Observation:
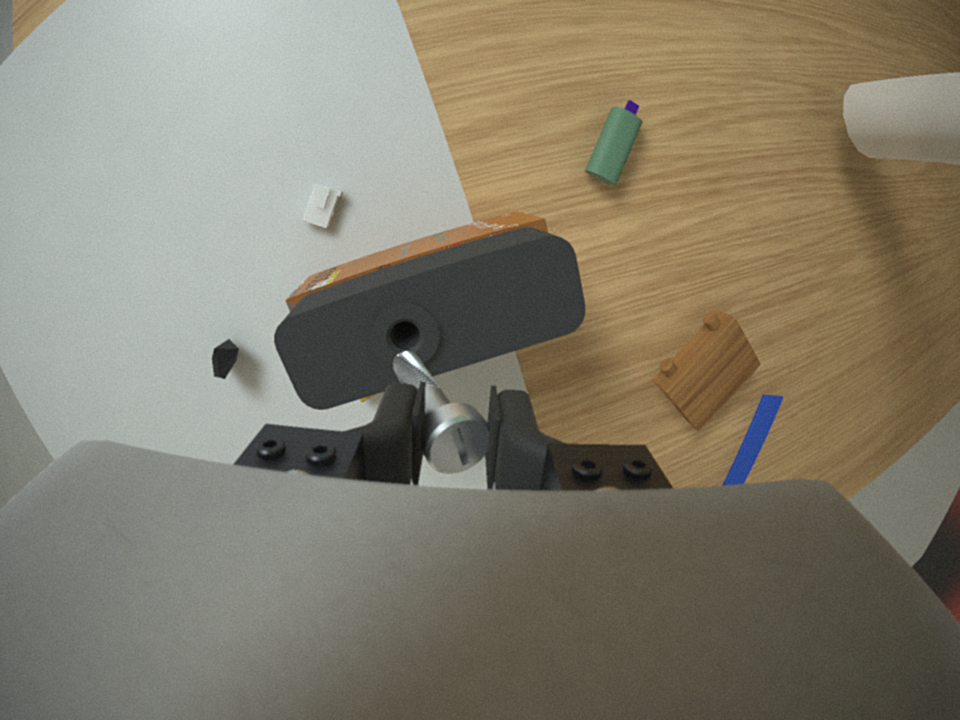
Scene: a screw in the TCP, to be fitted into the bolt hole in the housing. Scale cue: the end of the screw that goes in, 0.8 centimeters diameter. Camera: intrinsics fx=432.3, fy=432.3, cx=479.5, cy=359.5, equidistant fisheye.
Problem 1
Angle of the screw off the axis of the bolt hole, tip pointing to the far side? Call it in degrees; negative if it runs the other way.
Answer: -3
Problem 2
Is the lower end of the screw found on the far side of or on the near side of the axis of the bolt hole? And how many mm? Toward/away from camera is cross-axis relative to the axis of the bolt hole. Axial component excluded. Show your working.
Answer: Tip at (405, 363), bolt hole at (405, 336)
Gap along the axis ≈ 11.8 mm
Pushed straight in, it lands at (405, 348)
Its miss has a component of 11.6 px to the far side
Scale that way ≈ 3.04 px/mm
Offset = 11.6 / 3.04 = 3.8 mm
Answer: far side, 3.8 mm
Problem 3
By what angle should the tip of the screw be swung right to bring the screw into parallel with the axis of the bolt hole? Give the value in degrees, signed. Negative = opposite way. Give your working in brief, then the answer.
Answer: Tip at (405, 363)
30 mm back along its center line: (441, 419)
If it were straight, that would be at (406, 415)
The difference has a component of 35.6 px right
At about 4.42 px/mm, that's 35.6 / 4.42 = 8.1 mm
Its tail end leans asin(8.1 / 30) = 16° that way, so its tip points left
Answer: 16
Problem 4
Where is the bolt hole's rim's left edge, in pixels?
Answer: (389, 336)
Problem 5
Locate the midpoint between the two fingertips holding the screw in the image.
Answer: (456, 417)
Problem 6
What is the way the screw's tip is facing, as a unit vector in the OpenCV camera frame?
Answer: [-0.42, -0.42, 0.81]
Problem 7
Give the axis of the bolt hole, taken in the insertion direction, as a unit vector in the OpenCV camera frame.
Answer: [-0.16, -0.38, 0.91]
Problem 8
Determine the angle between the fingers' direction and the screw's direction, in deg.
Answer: 24°
